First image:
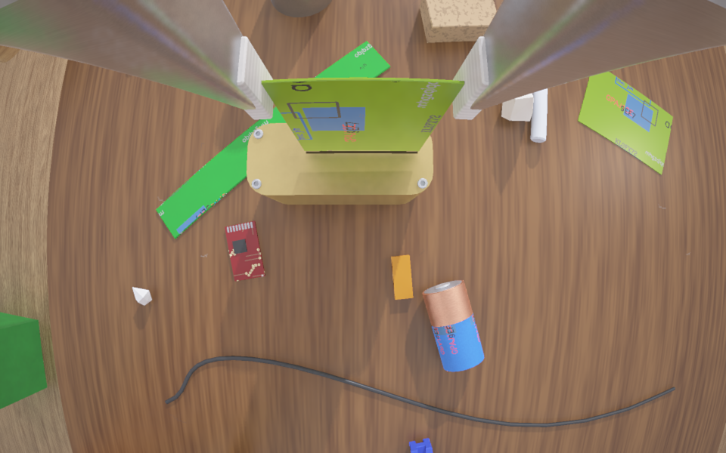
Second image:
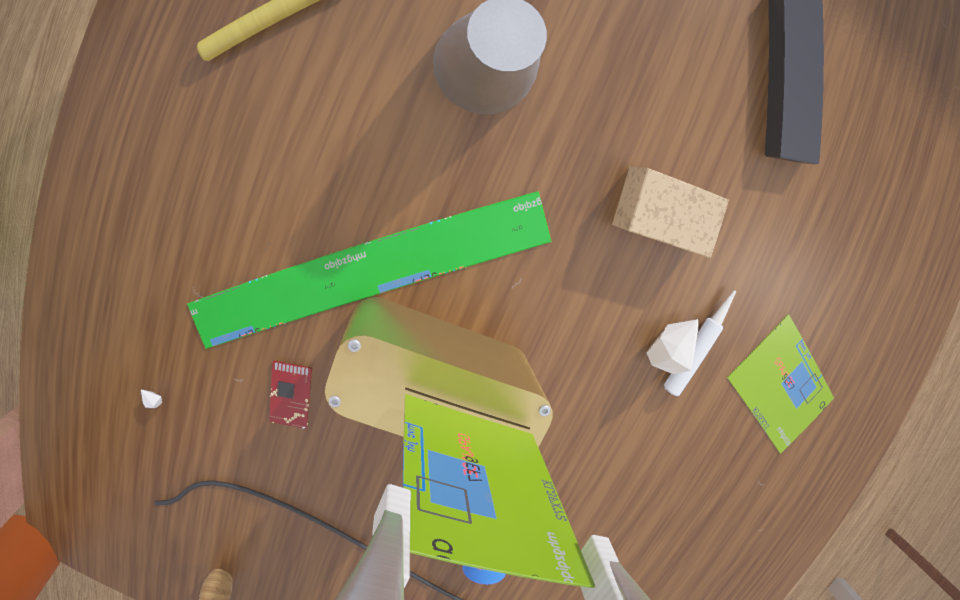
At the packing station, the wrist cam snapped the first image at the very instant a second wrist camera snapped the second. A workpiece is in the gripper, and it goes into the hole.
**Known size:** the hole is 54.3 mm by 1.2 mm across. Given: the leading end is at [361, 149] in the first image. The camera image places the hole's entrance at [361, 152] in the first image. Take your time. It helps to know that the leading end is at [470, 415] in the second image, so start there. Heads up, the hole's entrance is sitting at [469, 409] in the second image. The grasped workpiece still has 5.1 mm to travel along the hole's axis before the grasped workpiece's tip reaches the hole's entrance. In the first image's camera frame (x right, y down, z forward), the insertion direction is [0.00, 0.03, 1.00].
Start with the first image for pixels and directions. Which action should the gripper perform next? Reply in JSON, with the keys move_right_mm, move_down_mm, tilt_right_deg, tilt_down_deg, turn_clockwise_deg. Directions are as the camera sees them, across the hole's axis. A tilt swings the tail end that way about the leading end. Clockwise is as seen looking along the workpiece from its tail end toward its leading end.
{"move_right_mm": 0.0, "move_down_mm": 0.0, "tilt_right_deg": 0, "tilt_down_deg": 0, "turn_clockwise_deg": 0}

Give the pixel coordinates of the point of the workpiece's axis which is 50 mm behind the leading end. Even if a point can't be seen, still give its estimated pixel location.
[362, 118]

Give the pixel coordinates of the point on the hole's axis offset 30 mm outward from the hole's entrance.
[361, 136]

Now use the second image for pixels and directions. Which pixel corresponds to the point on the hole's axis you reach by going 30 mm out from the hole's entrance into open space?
[477, 448]

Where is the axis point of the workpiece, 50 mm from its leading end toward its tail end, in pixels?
[487, 491]

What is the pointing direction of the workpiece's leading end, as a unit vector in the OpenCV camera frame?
[-0.12, -0.27, 0.96]

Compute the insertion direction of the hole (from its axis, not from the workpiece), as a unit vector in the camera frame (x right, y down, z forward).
[-0.11, -0.27, 0.96]

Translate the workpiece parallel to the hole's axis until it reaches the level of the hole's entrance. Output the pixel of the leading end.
[469, 409]

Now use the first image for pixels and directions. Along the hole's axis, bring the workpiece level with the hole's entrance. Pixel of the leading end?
[361, 152]
